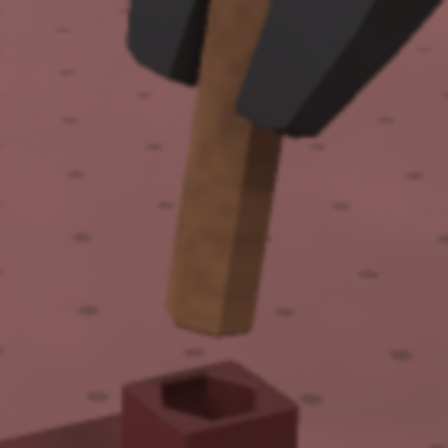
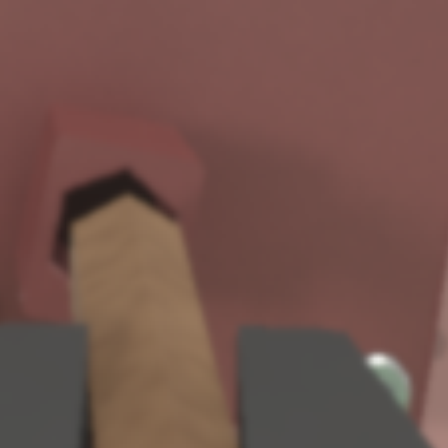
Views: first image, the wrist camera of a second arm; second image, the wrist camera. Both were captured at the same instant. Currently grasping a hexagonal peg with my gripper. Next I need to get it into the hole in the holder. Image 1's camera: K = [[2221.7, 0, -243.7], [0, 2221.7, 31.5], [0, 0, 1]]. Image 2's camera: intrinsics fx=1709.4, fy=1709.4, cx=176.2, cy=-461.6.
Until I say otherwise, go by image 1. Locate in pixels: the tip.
[207, 323]
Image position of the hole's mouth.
[209, 395]
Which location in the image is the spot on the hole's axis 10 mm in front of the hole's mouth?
[211, 308]
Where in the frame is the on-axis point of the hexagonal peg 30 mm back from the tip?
[250, 44]
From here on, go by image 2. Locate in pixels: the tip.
[124, 254]
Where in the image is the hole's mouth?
[114, 237]
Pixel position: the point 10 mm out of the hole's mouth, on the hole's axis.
[124, 265]
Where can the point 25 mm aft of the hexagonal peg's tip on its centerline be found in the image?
[150, 408]
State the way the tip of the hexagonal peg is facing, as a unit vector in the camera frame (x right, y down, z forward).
[-0.10, 0.03, 0.99]
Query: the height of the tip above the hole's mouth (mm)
8.4 mm
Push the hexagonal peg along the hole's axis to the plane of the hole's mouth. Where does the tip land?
[115, 231]
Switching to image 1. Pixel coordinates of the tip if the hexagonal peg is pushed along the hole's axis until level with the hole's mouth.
[205, 396]
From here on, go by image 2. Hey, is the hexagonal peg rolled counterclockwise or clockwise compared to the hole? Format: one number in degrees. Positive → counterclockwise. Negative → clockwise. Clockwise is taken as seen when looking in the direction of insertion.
9.6
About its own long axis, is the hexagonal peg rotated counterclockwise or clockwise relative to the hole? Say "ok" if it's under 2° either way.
Counterclockwise
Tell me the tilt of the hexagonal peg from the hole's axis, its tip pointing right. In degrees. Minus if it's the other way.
0.8
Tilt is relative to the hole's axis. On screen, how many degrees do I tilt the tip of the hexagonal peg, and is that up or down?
9.1°, down
